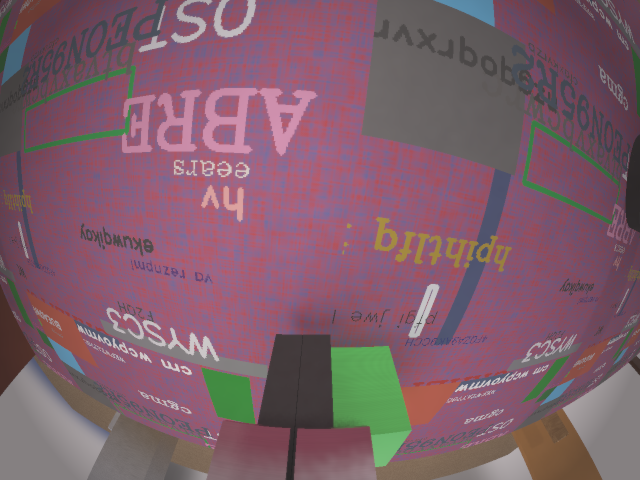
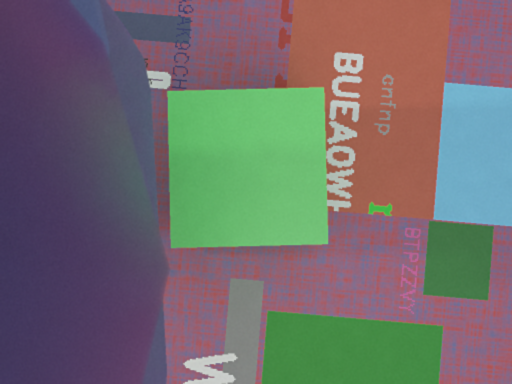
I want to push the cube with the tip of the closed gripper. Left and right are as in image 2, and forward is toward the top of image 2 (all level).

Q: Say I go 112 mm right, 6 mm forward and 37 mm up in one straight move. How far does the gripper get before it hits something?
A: About 10 mm
